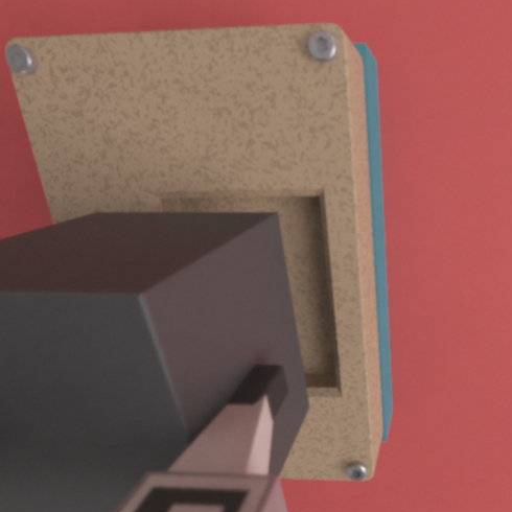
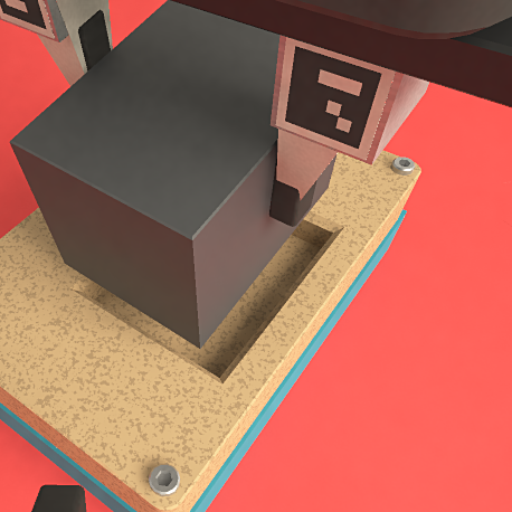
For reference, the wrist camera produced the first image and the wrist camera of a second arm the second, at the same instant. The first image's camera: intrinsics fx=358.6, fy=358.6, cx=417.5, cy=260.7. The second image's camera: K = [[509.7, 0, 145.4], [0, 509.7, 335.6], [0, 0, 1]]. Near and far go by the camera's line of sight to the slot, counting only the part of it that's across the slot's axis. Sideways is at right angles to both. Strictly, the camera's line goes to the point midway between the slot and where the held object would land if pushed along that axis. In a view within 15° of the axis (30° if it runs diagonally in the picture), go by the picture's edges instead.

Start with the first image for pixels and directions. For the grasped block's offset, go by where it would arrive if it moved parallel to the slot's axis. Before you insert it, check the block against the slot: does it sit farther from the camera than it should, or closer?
Farther

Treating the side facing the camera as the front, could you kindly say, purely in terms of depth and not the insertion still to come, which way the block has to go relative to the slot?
Toward the front

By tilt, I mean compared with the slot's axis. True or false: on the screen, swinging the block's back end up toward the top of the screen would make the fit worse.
False

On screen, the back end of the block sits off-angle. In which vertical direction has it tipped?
Down
